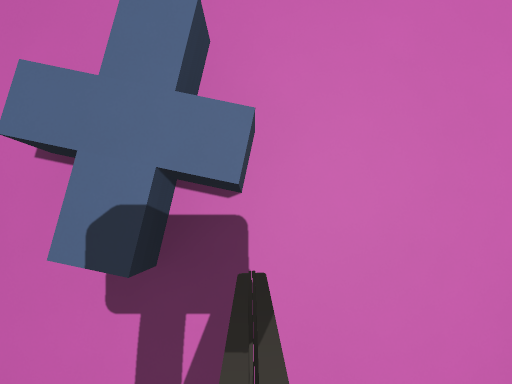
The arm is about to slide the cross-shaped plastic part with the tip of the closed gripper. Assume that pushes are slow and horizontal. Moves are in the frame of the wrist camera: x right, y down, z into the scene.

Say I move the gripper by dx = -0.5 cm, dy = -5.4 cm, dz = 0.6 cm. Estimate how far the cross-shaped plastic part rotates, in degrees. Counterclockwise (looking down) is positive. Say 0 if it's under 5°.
29

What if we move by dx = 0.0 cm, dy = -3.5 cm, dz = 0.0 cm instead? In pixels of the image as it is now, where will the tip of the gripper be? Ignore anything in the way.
[252, 163]

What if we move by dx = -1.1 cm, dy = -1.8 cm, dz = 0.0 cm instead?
[215, 221]

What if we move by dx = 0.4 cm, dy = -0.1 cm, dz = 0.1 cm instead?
[265, 279]

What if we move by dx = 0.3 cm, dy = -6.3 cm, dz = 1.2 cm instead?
[262, 84]
